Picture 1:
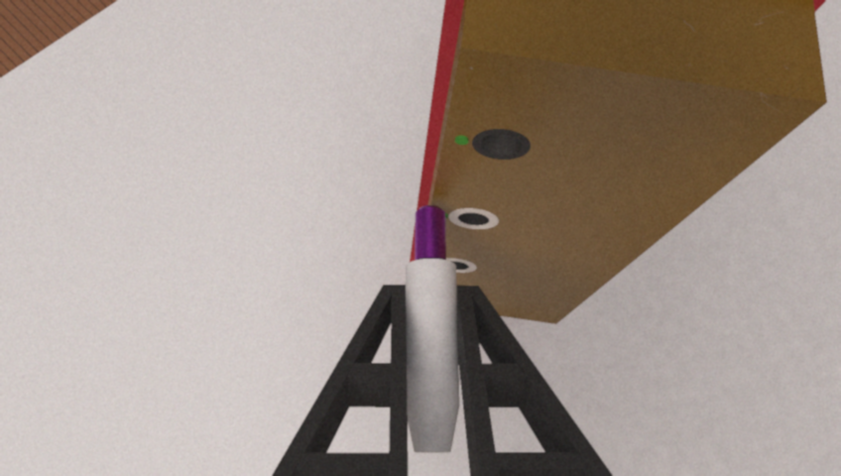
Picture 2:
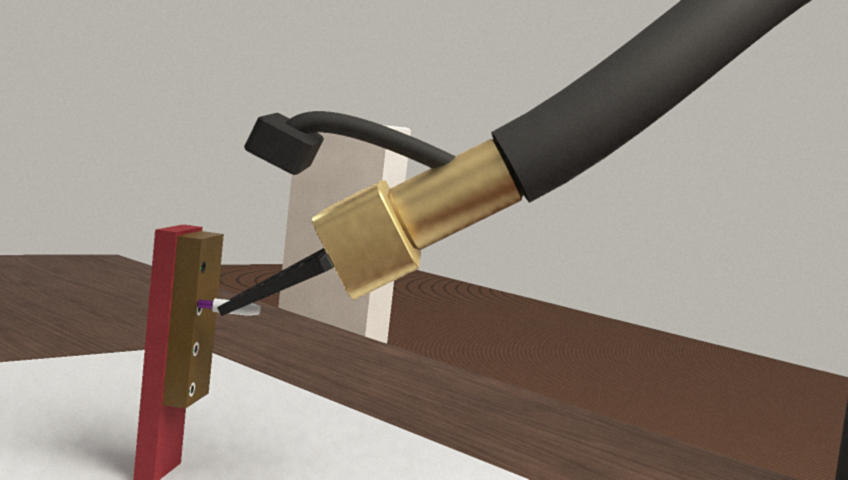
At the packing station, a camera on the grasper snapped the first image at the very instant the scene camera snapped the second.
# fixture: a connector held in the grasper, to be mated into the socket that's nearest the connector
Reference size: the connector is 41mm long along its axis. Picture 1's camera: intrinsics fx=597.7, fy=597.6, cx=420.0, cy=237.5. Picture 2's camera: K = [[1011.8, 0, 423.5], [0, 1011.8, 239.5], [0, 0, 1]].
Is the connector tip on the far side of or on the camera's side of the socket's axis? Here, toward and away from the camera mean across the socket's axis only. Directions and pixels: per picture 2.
camera's side
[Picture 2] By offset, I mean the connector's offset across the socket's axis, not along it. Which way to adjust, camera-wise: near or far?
Far.
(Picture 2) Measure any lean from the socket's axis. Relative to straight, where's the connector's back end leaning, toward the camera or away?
It's leaning away from the camera.
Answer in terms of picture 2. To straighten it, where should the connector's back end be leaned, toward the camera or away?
It should be leaned toward the camera.
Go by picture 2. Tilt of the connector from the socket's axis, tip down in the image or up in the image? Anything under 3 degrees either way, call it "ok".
ok
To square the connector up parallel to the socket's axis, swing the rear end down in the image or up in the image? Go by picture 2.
down
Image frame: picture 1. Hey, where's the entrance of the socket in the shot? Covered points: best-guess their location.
[473, 219]
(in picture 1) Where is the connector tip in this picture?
[430, 209]
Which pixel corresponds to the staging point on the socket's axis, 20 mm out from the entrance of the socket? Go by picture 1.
[462, 321]
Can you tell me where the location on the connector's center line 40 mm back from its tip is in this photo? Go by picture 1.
[432, 442]
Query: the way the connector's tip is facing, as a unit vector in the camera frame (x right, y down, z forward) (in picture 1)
[0.00, -0.93, 0.37]
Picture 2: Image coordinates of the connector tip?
[197, 303]
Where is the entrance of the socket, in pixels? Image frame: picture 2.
[199, 308]
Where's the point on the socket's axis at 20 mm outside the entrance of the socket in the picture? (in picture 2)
[228, 312]
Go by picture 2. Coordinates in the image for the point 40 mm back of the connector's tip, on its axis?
[257, 309]
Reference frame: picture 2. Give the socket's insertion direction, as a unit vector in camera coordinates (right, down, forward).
[-0.98, -0.13, 0.14]
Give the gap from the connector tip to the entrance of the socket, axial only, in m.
0.0015 m
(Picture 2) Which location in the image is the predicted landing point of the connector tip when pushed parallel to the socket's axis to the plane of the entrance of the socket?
[195, 303]
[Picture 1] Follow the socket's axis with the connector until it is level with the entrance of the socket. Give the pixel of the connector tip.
[431, 201]
